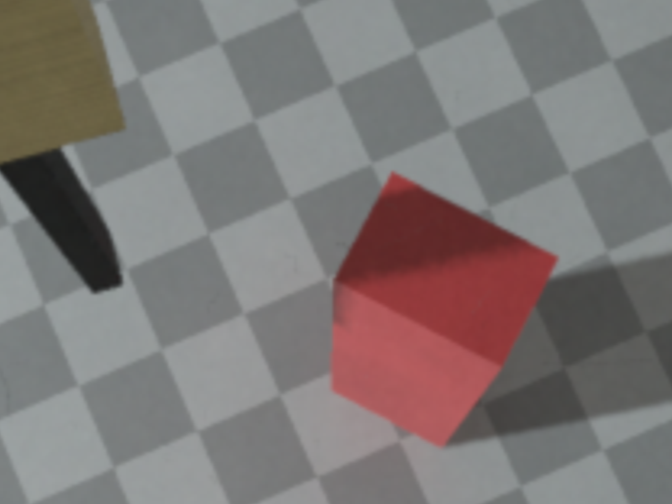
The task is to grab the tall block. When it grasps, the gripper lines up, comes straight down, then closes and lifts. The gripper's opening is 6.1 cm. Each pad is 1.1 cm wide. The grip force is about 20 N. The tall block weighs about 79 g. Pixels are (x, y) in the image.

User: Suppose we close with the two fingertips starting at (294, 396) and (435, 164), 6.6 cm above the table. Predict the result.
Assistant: It's held firmly, and lifts cleanly.
